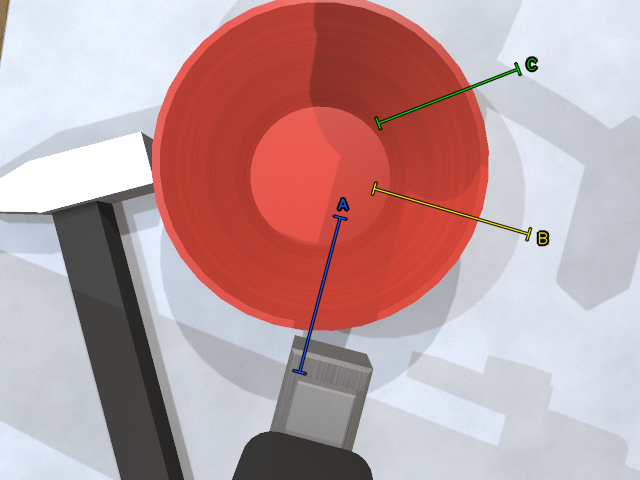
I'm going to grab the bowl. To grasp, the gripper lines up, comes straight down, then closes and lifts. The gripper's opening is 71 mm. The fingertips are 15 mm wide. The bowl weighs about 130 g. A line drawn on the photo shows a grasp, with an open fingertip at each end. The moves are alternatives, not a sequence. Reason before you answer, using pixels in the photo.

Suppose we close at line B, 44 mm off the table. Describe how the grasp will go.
Open fingertips: (374, 188) and (528, 234)
Way in: clear.
The fingers overlap it by 6 mm from their tips.
Width at the pads: 8 mm
Once gripped, the pads press on it about 20° from head-on.
Weight: about 130 g
Center of mass: (320, 171), 69 mm horizontally from the middle of where it's gripped
That's more twist than the pads can resist.
Answer: It swings in the fingers, since they grip too far from its center of mass.

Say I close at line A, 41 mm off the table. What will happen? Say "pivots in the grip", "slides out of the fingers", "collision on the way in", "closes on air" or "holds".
Open fingertips: (299, 372) and (340, 217)
Way in: clear.
The fingers overlap it by 8 mm from their tips.
Width at the pads: 11 mm
Once gripped, the pads press on it about 20° from head-on.
Weight: about 130 g
Center of mass: (320, 171), 68 mm horizontally from the middle of where it's gripped
That's more twist than the pads can resist.
Answer: pivots in the grip
